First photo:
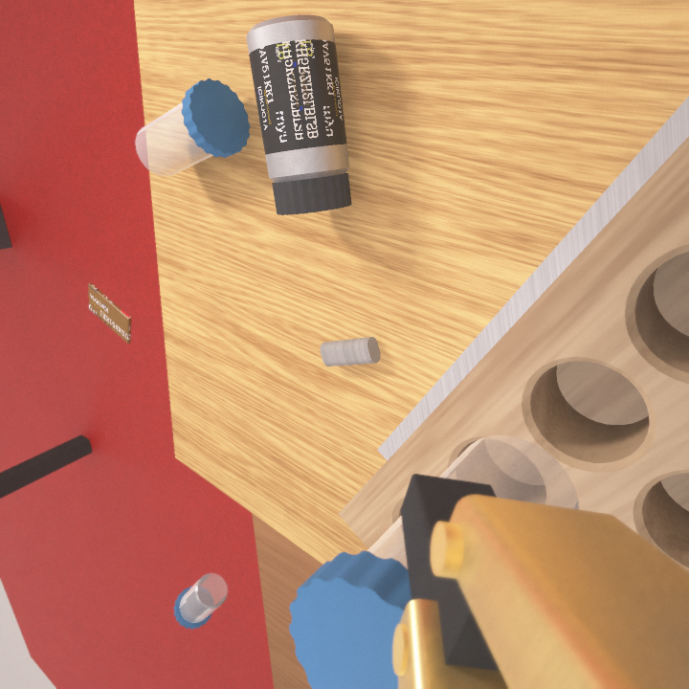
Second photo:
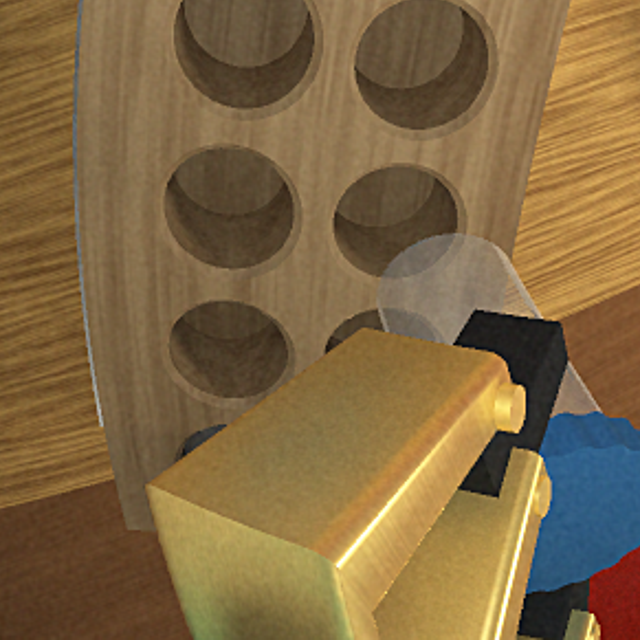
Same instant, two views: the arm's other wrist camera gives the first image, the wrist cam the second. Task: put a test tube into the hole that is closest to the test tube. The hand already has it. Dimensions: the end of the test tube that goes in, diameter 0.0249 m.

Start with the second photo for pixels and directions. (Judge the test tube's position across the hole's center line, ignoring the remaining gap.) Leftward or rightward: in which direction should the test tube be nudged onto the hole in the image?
Leftward

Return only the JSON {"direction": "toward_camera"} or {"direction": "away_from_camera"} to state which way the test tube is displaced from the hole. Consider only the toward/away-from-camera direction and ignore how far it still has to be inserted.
{"direction": "toward_camera"}

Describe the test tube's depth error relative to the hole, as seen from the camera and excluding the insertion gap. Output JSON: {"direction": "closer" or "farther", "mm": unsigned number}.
{"direction": "closer", "mm": 5}

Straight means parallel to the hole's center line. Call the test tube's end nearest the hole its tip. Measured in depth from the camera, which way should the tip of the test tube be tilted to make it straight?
Away from the camera

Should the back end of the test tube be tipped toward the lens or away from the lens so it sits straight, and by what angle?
Toward the lens, 3°

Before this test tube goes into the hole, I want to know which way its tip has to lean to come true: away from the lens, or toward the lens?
Away from the lens
